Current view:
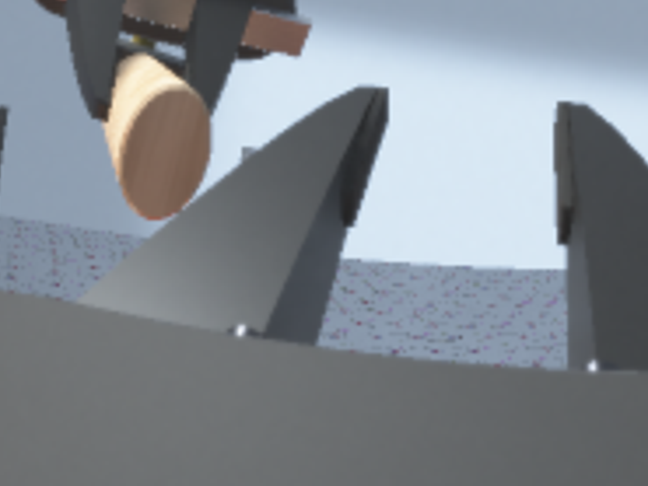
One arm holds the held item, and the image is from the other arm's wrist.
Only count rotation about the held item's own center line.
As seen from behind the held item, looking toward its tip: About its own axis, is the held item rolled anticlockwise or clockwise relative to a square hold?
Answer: anticlockwise
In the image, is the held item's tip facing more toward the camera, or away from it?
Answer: toward
